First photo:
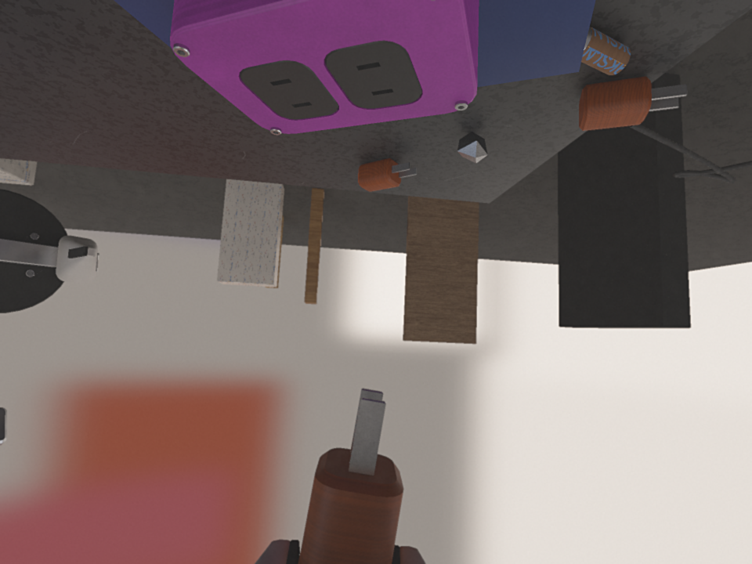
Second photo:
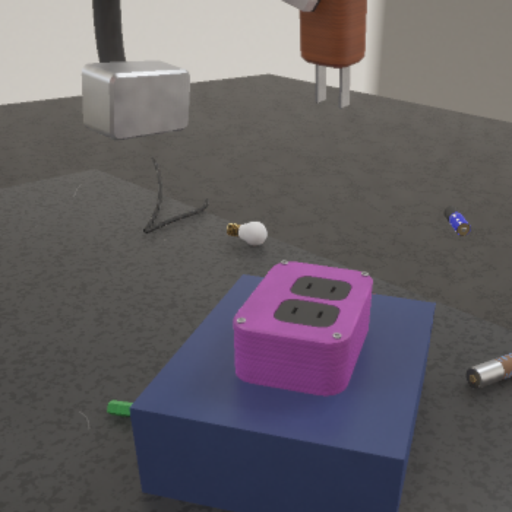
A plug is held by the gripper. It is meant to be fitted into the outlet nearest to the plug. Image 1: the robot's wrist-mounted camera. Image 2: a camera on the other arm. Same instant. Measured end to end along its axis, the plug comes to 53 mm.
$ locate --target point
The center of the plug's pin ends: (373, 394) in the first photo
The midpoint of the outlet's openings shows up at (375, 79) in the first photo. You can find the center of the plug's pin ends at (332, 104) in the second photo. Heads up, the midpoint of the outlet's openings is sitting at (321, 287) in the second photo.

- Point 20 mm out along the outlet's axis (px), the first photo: (372, 144)
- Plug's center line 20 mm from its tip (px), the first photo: (359, 470)
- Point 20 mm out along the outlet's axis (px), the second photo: (322, 252)
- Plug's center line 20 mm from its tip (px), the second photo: (332, 56)
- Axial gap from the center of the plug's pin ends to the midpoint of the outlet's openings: 90.4 mm
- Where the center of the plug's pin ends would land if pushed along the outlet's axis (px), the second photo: (323, 285)
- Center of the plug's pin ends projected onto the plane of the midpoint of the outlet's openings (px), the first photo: (388, 78)
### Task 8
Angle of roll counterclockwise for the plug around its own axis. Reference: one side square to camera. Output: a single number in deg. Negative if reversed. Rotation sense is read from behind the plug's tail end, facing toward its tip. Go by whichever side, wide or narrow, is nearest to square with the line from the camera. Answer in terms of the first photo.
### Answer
-3
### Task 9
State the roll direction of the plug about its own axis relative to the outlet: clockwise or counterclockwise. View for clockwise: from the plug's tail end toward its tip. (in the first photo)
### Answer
Clockwise
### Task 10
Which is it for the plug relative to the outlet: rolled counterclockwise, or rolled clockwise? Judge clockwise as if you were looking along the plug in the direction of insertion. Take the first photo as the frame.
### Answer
Clockwise
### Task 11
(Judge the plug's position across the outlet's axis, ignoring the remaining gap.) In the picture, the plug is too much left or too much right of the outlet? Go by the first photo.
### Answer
Too much right
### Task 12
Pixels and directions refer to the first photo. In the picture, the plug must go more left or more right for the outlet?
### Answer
More left
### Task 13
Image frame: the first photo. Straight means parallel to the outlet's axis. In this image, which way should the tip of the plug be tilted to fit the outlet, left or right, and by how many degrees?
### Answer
Left, 7 degrees
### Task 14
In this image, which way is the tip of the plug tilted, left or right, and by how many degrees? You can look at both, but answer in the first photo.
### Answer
Right, 7 degrees
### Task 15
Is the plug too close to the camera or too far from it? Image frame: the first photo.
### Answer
Too close
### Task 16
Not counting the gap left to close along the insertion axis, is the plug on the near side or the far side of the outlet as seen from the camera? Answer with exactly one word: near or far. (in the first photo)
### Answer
near
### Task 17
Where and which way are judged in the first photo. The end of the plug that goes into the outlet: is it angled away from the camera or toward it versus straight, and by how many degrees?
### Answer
Toward the camera, 2°
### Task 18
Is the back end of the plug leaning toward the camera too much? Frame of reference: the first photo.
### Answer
No
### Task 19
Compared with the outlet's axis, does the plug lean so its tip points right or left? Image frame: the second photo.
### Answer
Right
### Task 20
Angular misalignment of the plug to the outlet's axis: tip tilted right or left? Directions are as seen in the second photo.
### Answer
Right
